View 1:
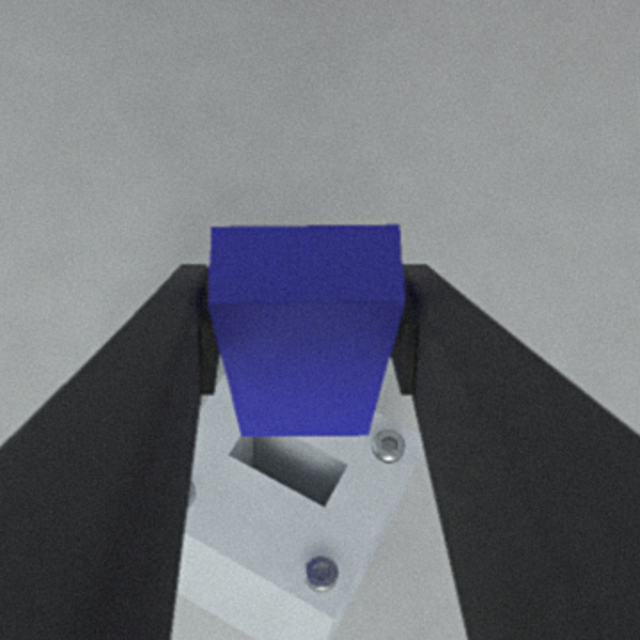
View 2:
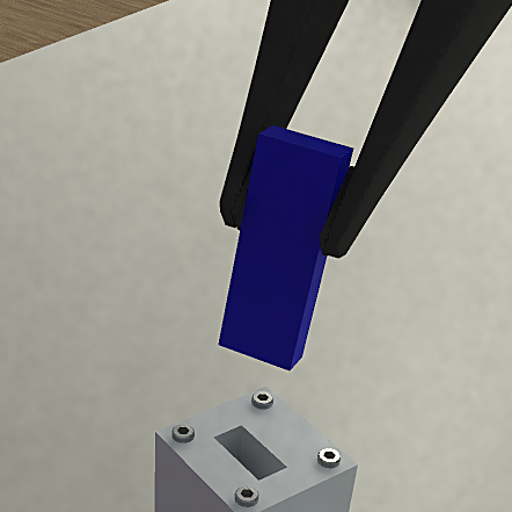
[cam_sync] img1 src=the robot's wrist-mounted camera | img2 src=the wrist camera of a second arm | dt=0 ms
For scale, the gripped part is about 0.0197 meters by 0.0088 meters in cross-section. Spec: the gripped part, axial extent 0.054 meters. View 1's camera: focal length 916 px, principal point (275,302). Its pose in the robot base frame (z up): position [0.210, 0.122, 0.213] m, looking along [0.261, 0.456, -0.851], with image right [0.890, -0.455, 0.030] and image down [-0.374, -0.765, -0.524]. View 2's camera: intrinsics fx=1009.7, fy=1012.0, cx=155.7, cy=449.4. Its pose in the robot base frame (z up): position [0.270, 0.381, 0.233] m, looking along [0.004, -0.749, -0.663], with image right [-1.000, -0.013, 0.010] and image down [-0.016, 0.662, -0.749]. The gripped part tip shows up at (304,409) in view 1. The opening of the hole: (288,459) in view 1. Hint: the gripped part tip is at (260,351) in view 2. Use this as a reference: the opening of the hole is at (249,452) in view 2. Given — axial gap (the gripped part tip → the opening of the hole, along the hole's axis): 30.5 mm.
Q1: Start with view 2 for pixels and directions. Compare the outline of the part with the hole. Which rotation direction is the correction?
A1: Clockwise
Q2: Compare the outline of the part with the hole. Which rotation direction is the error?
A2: Counterclockwise
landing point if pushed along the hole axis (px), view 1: (295,479)
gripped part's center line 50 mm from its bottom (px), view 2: (302,158)
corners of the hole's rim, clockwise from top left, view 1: (253,414), (348,464), (324,507), (227,455)
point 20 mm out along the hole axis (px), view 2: (255,393)
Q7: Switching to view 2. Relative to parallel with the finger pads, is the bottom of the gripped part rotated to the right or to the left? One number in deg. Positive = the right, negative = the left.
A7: -1
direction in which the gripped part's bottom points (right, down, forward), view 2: [-0.13, 0.81, 0.57]
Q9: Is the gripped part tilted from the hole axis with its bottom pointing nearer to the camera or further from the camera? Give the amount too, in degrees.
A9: nearer, 7 deg
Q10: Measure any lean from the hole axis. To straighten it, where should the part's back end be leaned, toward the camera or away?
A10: It should be leaned toward the camera.
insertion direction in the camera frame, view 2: [-0.01, 0.75, 0.66]
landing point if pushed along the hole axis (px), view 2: (251,442)
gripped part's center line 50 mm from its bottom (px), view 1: (305,279)
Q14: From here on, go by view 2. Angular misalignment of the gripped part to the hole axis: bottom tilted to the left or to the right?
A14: left
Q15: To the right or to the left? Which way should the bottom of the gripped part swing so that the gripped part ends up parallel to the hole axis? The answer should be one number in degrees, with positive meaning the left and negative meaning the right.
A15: -6
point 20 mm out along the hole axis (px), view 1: (293,415)
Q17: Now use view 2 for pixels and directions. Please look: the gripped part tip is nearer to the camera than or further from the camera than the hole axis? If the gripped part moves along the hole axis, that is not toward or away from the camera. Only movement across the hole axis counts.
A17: further
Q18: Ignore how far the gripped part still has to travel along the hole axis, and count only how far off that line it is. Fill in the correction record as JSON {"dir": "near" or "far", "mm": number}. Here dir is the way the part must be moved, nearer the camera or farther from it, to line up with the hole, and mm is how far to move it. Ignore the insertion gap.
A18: {"dir": "near", "mm": 4.0}
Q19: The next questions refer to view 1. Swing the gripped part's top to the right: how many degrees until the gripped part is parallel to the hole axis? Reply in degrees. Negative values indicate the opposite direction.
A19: 2
